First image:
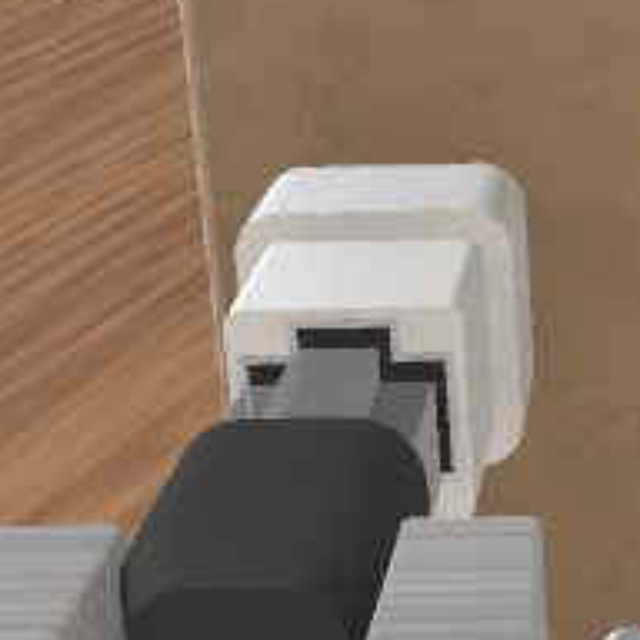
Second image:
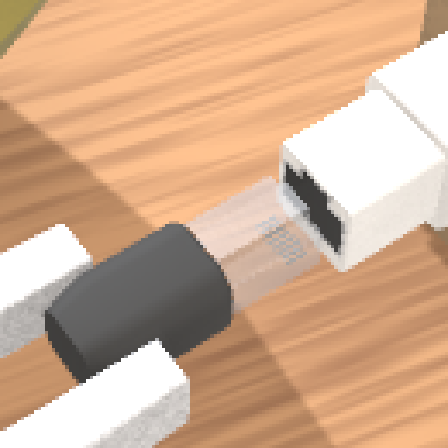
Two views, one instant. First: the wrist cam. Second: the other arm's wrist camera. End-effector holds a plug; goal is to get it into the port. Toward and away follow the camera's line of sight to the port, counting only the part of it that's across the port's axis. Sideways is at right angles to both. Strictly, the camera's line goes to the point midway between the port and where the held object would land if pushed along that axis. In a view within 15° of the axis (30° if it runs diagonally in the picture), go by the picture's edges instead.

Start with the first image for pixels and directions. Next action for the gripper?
It's lined up and straight, so slide it straight in.
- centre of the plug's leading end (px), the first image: (344, 433)
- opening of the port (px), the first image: (350, 418)
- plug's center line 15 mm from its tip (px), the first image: (307, 523)
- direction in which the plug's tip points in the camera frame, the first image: [0.00, -0.42, 0.91]
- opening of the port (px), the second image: (312, 208)
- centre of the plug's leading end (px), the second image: (296, 218)
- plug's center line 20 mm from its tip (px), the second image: (171, 291)
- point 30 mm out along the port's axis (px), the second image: (126, 319)
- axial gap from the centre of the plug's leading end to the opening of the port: 3 mm
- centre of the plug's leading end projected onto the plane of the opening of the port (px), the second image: (312, 208)
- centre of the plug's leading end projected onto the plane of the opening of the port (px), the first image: (350, 418)
